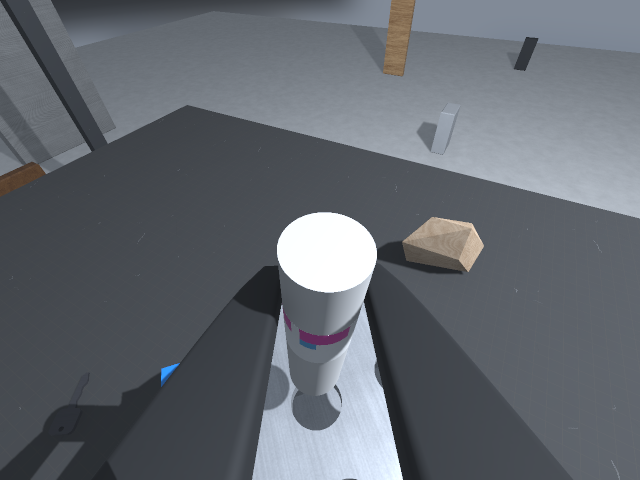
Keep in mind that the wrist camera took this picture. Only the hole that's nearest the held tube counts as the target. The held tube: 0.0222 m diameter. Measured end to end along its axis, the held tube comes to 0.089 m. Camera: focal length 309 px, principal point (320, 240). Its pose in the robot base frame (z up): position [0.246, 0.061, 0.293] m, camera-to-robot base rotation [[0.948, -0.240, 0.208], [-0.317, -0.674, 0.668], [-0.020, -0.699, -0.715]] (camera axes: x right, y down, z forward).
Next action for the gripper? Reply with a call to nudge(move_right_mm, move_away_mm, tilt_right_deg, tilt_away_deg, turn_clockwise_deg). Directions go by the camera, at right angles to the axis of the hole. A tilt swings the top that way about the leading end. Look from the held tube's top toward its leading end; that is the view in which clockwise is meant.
nudge(-0.4, -4.3, -3, 6, 0)
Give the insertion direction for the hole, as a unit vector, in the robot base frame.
[0.00, 0.00, -1.00]
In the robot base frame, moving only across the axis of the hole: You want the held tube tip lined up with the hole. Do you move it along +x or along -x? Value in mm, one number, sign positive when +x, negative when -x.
-1
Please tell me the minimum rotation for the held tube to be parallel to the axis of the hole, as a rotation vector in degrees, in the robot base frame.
[-6, -2, 0]
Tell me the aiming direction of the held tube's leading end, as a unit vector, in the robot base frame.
[-0.03, 0.11, -0.99]
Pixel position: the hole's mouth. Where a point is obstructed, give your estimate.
(316, 401)
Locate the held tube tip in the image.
(314, 369)
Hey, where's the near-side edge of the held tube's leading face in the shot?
(316, 393)
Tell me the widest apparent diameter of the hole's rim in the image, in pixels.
55
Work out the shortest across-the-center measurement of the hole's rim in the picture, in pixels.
51
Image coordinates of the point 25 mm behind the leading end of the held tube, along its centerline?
(316, 349)
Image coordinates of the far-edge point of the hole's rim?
(314, 375)
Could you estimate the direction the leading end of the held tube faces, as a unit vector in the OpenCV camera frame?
[-0.04, 0.63, 0.78]
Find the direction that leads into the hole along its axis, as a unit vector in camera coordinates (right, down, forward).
[0.02, 0.70, 0.71]
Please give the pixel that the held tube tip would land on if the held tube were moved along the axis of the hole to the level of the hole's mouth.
(316, 392)
